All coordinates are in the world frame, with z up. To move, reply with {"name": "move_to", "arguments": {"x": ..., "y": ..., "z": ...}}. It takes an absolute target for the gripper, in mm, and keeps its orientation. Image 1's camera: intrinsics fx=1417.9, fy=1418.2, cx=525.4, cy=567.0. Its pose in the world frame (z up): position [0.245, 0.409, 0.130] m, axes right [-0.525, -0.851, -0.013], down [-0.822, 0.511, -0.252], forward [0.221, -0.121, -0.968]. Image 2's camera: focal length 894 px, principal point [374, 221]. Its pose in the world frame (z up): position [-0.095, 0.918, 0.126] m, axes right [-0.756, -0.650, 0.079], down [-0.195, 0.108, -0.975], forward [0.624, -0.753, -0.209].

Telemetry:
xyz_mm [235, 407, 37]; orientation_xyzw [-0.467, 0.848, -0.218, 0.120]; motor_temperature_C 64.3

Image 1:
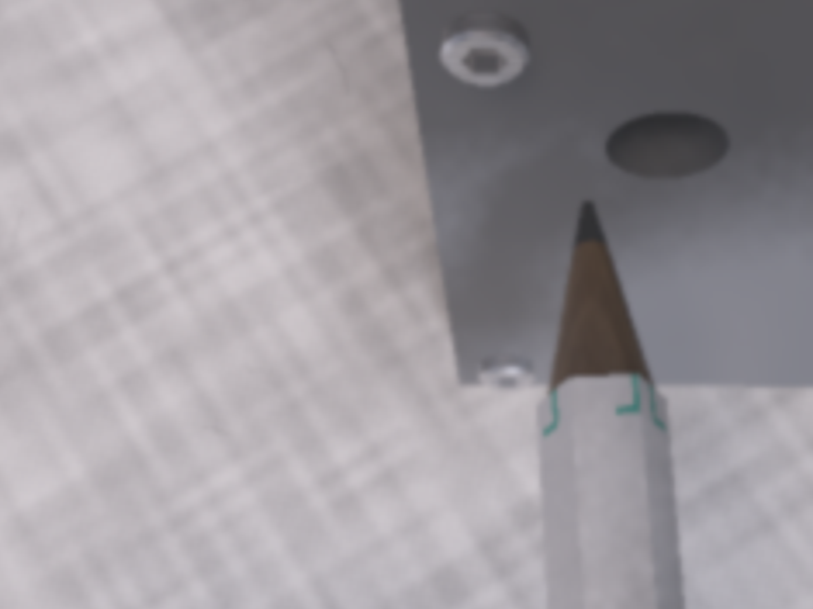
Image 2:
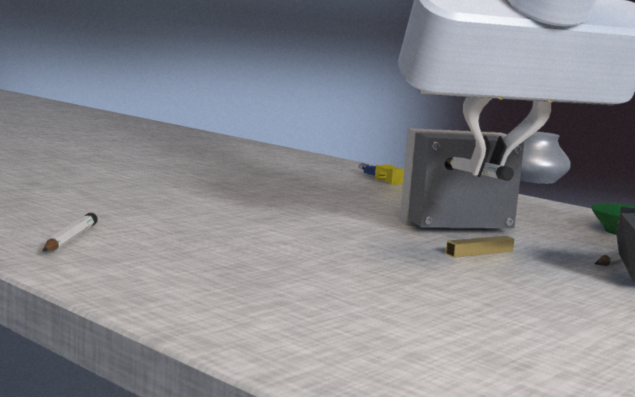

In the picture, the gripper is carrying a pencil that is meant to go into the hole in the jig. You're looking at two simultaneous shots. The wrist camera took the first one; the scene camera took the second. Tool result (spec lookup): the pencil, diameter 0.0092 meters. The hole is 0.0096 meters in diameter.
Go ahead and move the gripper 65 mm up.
{"name": "move_to", "arguments": {"x": 235, "y": 407, "z": 102}}

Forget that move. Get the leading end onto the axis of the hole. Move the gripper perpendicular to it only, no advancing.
{"name": "move_to", "arguments": {"x": 232, "y": 402, "z": 33}}
